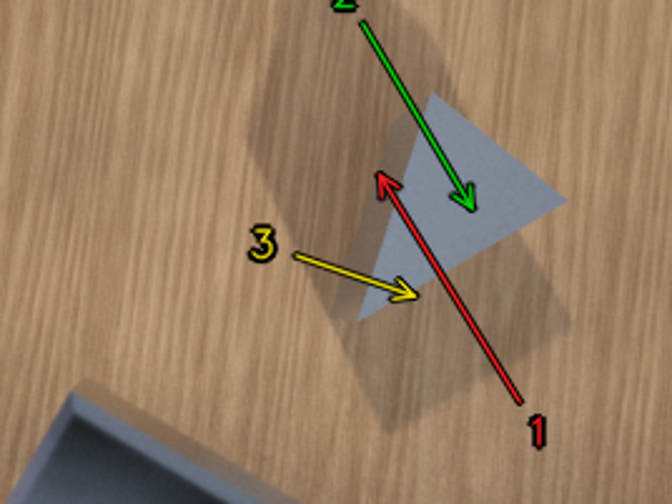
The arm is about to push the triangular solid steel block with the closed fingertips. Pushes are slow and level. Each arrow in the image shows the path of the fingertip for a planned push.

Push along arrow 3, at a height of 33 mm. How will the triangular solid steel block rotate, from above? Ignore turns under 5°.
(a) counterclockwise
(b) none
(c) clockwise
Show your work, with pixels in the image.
The push goes from (296, 255) to (414, 296).
In the image, it goes mostly right.
The center of mass is at (429, 211). Projected to the push's height, it's at (445, 206).
The push's line passes below the center of mass.
Pushing right, below the center of mass, turns it counterclockwise.
Answer: a
